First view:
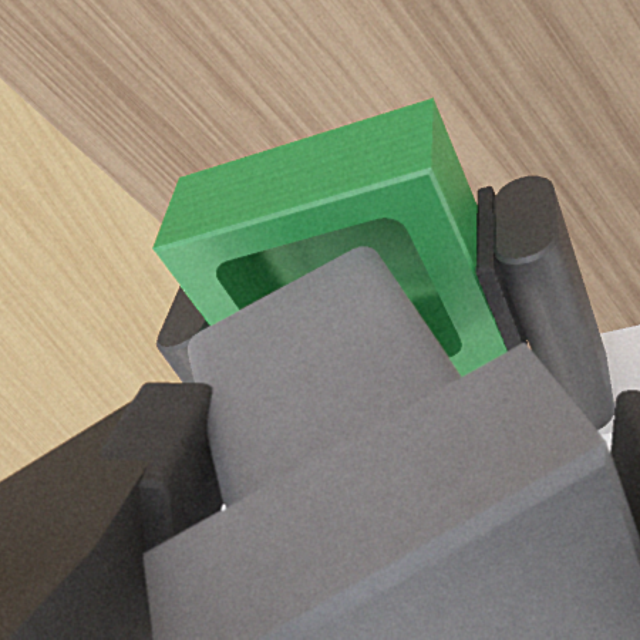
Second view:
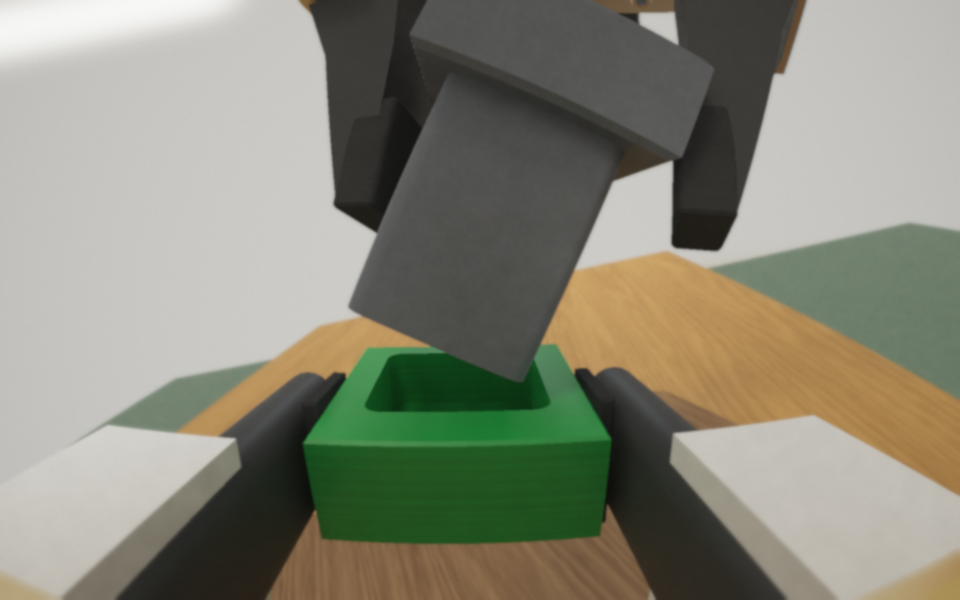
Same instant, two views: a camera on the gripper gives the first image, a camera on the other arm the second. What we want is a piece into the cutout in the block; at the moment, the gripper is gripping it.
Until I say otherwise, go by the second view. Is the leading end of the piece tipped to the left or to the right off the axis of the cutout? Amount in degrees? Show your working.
Leading end at (440, 328)
50 mm back along its center line: (566, 47)
If it were straight, that would be at (435, 14)
The difference has a component of 132.2 px to the right
At about 6.3 px/mm, that's 132.2 / 6.3 = 21.0 mm
Its rear end leans asin(21.0 / 50) = 25° that way, so its leading end points to the left
So: 25° left
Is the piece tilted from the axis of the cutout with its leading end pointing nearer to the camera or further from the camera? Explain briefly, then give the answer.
If it were straight, the piece would be seen about 75° from end-on
It's seen about 78° from end-on
Its rear end leans 78 - 75 = 3° further from the camera, so its leading end points nearer to the camera
So: Nearer
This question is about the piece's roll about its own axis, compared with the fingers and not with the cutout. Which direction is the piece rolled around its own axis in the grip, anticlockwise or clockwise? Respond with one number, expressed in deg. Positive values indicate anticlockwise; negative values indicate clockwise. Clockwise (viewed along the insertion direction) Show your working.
Across its leading end, its midline runs from (364, 295) to (516, 360)
Square in the fingers, that would run from (376, 294) to (513, 366)
So it's rolled about 22° anticlockwise
So: 22
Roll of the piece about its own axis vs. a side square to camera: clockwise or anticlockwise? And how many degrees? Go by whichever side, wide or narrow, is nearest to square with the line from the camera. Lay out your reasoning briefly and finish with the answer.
Across its leading end, its midline runs from (364, 295) to (516, 360)
Square to the camera, that would run from (365, 295) to (517, 361)
So it's rolled about 1° anticlockwise
So: 1° anticlockwise
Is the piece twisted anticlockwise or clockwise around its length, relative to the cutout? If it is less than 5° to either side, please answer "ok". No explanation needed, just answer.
ok
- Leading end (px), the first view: (320, 364)
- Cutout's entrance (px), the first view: (342, 311)
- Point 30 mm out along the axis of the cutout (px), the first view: (318, 500)
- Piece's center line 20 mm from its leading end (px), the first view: (365, 463)
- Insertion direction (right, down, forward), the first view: [0.04, -0.70, 0.72]
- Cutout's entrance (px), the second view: (458, 377)
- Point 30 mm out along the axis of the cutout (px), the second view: (454, 190)
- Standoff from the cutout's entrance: 8.5 mm
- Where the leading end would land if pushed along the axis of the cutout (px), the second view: (442, 379)
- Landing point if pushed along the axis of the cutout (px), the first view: (327, 318)
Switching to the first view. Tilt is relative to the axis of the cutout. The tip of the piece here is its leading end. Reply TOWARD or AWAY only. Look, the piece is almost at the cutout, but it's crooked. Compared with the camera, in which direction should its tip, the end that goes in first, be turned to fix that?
TOWARD
